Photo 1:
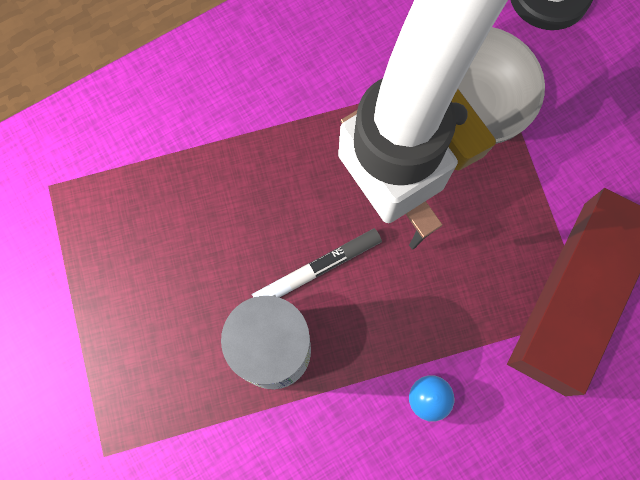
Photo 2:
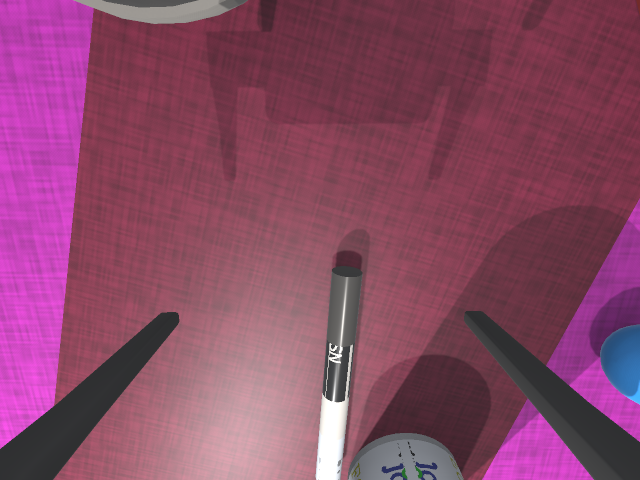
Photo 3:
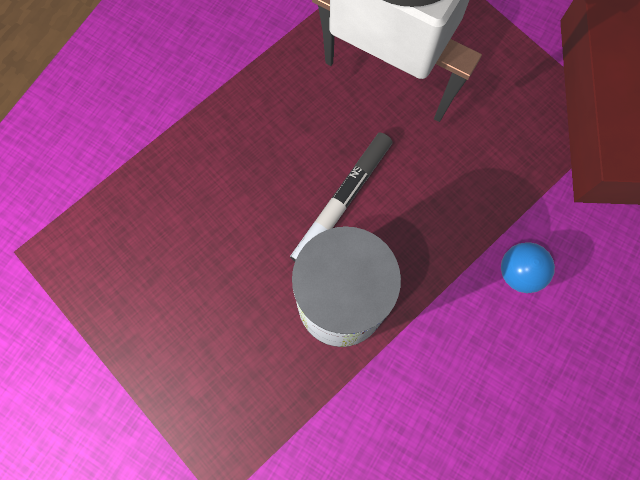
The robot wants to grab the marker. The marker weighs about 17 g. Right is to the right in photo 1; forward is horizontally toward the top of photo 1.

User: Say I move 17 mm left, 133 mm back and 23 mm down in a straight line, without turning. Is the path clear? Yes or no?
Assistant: Yes
